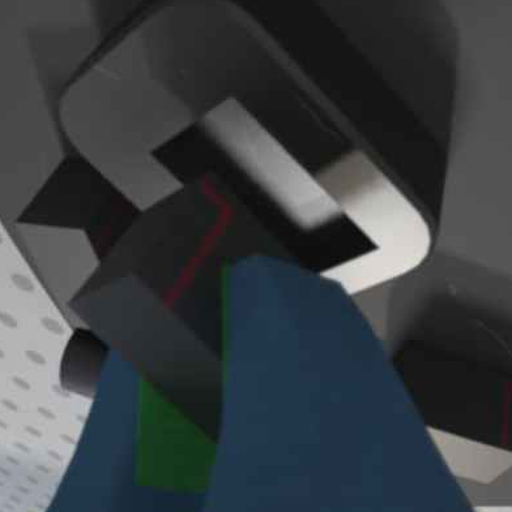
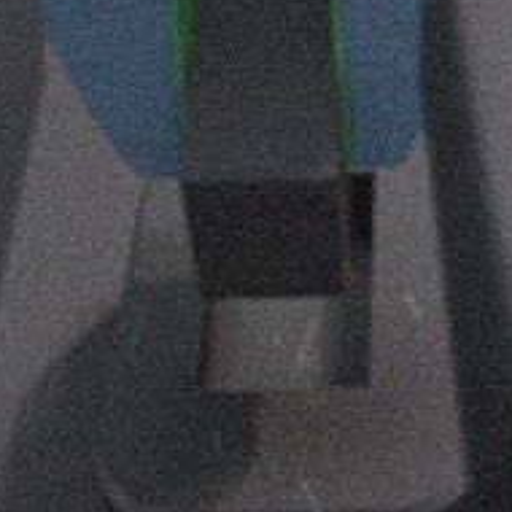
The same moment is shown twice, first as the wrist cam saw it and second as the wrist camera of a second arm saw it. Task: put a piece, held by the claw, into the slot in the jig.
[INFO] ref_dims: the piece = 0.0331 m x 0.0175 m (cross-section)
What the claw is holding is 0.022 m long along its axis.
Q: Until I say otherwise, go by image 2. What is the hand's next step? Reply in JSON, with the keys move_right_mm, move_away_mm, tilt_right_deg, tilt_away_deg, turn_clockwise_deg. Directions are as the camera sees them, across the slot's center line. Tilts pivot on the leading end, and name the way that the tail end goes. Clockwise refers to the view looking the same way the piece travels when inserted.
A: {"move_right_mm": -0.3, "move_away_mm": -1.7, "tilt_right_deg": -1, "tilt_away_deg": 6, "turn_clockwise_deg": 1}
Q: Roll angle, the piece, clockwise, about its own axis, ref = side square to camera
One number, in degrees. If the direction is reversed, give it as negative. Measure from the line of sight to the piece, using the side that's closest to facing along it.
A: 8.0
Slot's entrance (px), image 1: [264, 201]
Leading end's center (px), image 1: [246, 266]
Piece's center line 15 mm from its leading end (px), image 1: [205, 335]
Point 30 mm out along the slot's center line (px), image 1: [204, 340]
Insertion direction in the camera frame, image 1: [0.29, -0.54, 0.79]
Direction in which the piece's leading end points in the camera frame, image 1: [0.39, -0.48, 0.79]
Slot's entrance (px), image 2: [290, 275]
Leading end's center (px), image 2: [278, 189]
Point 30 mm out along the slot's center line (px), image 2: [261, 104]
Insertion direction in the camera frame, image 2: [0.12, 0.78, 0.62]
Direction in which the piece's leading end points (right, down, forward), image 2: [0.08, 0.71, 0.70]
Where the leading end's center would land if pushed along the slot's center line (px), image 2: [291, 265]
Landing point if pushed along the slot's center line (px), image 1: [271, 208]
